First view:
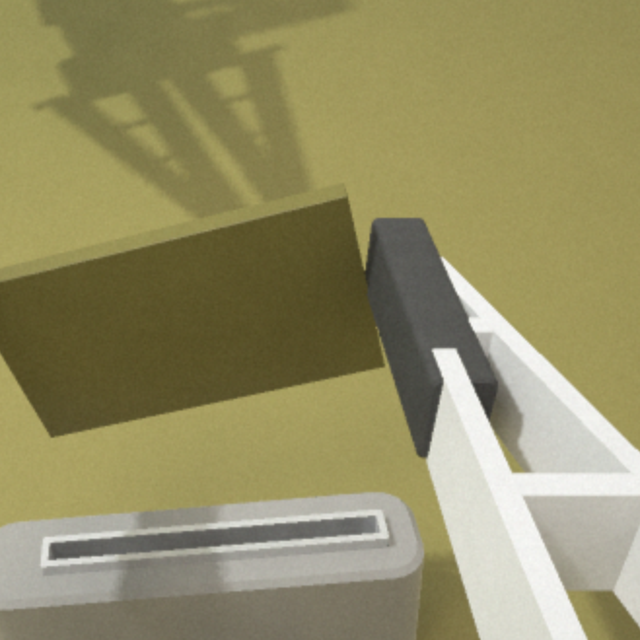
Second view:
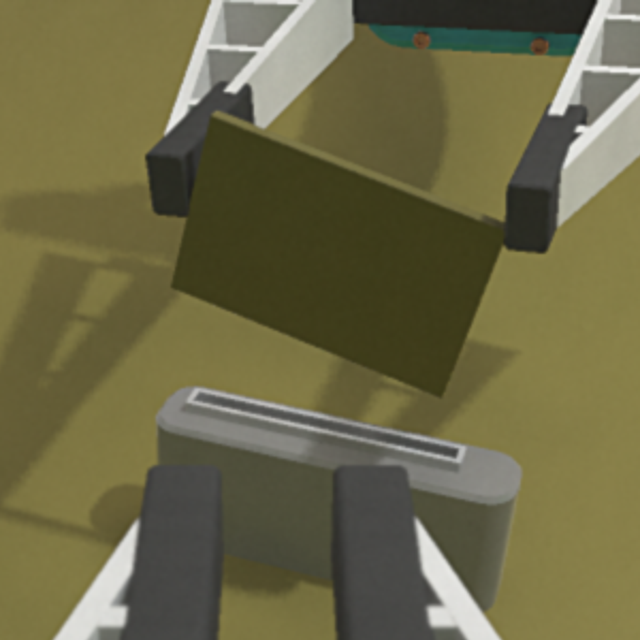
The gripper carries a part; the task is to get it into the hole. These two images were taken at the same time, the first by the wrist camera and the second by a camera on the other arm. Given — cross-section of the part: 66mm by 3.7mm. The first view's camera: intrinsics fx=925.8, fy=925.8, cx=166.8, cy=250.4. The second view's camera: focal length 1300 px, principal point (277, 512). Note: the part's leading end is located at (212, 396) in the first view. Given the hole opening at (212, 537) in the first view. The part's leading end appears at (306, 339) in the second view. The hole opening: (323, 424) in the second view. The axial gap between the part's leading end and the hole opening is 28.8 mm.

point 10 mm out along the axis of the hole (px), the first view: (208, 505)
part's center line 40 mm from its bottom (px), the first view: (150, 243)
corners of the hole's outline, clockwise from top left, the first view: (49, 542), (376, 515), (380, 532), (47, 560)
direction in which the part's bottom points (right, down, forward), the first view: [0.29, 0.73, 0.62]
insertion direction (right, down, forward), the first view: [0.10, 0.81, 0.57]
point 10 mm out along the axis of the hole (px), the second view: (326, 389)
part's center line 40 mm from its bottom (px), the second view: (357, 174)
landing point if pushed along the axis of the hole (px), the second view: (300, 444)
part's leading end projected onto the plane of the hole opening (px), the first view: (222, 496)
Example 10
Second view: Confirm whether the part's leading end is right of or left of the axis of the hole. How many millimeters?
left, 5.3 mm
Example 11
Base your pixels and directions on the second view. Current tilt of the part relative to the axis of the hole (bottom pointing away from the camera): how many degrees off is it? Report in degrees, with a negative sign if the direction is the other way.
-1.5
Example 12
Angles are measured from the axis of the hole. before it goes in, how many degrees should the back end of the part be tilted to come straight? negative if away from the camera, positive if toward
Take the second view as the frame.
+1.5°
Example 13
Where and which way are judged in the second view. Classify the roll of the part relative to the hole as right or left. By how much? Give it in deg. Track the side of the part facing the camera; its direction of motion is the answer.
left, 1.3 degrees
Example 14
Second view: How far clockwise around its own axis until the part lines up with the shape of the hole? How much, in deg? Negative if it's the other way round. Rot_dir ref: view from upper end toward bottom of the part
-1.3
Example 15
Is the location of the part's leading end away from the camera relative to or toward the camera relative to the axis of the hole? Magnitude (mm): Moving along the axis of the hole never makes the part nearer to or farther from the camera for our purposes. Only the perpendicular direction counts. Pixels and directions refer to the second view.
toward, 9.3 mm
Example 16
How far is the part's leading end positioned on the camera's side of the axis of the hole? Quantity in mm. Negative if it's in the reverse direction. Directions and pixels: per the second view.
9.3
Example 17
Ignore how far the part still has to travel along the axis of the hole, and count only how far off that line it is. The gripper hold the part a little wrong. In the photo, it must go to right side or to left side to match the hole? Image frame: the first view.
Left side
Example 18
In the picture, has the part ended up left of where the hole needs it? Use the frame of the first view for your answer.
No
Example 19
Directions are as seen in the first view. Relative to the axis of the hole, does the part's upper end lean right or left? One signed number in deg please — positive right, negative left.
-11.4
